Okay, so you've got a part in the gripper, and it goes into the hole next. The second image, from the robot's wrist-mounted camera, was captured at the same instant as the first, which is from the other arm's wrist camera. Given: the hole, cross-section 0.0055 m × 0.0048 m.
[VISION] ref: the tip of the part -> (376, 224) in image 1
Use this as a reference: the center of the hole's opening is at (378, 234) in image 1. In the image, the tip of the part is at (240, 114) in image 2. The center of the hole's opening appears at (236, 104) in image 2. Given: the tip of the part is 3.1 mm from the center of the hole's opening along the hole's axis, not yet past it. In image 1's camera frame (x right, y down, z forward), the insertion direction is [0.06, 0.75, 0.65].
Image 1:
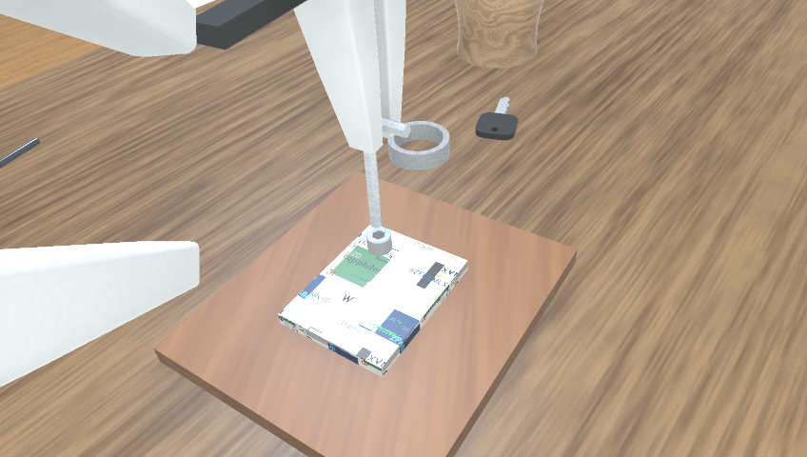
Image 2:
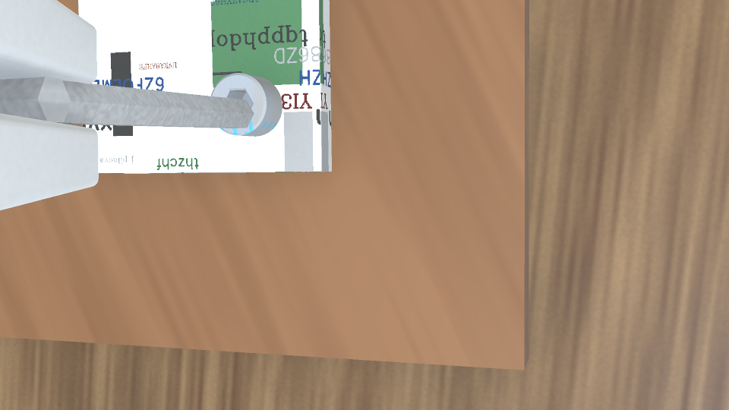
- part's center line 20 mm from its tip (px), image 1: (372, 185)
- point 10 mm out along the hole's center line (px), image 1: (376, 216)
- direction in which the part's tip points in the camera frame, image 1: [0.04, 0.77, 0.64]
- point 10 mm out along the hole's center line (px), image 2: (208, 100)
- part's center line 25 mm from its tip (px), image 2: (159, 109)
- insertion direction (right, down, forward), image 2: [0.29, -0.06, 0.96]
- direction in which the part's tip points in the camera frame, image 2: [0.29, -0.09, 0.95]
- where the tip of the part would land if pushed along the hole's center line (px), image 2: (248, 115)
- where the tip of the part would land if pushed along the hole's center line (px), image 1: (377, 230)
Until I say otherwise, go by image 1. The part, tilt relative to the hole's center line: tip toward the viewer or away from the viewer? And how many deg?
toward, 1°
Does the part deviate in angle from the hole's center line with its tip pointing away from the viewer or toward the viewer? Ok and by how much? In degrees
toward, 1°
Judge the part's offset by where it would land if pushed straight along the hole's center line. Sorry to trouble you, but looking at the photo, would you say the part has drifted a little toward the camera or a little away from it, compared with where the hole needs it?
away
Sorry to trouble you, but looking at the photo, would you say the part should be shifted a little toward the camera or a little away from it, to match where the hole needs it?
toward
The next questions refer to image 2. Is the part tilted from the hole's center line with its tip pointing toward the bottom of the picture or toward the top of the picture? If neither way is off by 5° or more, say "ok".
ok
